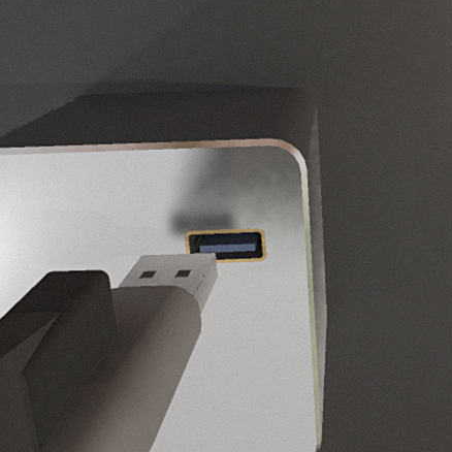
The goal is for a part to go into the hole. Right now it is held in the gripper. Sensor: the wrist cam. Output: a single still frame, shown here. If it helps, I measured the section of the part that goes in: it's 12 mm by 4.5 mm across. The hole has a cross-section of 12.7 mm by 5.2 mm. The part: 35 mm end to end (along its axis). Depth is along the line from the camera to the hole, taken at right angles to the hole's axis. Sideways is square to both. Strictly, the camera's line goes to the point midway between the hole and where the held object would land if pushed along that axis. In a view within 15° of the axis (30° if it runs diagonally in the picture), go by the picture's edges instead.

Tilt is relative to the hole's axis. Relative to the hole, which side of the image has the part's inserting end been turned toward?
Right

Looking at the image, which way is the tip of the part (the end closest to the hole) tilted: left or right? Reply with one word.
right

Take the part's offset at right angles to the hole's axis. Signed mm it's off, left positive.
6 mm

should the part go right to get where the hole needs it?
yes
